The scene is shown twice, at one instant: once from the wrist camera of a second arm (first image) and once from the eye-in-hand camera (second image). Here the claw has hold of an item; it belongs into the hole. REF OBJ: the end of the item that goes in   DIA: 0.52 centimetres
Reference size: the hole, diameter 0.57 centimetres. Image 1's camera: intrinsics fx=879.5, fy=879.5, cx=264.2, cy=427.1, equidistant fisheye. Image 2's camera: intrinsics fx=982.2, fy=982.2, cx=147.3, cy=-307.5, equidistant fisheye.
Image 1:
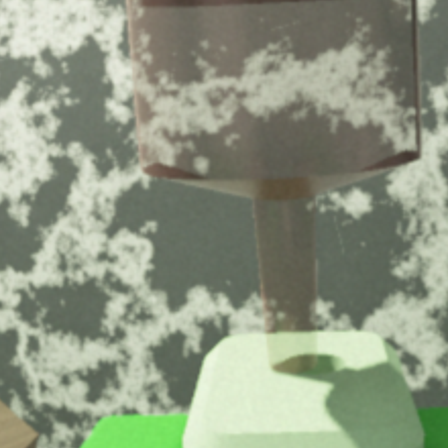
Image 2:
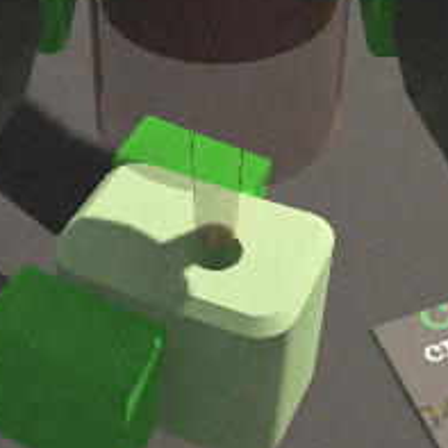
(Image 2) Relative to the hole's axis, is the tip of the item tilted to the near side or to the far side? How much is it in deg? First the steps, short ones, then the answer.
If it were straight, the item would be seen about 41° from end-on
It's seen about 42° from end-on
Its tail end leans 42 - 41 = 1° to the far side, so its tip points to the near side
Final answer: Near side, 1°

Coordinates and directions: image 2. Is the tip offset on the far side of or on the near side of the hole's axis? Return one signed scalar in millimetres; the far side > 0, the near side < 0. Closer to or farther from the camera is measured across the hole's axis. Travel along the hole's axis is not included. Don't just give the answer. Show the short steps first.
Image 2: tip at (215, 235), hole at (215, 250)
Image 1: tip at (292, 364), hole at (313, 363)
Let g be the gap along the axis, d the offset away from image 2's camera, and s the offset to the right in image 2
s ≈ 0.0 mm
In image 2 it looks 1.7 mm out along the axis: 0.65 g + 0.76 d = 1.7
In image 1 it looks -0.1 mm out along the axis: 0.94 g - 0.13 d + 0.3 s = -0.1
Solving: g = 0.2 mm, d = 2.1 mm
Final answer: +2.1

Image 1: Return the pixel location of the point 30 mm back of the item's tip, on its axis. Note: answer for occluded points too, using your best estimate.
(272, 9)

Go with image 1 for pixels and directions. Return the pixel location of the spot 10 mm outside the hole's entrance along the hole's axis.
(310, 251)

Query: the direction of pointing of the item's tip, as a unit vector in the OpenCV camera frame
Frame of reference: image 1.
[0.06, 0.91, 0.41]

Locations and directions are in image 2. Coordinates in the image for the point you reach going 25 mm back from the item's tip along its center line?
(218, 49)

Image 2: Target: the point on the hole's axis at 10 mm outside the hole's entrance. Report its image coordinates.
(217, 185)

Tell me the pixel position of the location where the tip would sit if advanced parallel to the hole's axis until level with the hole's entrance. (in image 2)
(215, 236)

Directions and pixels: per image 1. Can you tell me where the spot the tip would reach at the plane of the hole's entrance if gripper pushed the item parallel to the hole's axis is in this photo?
(292, 367)
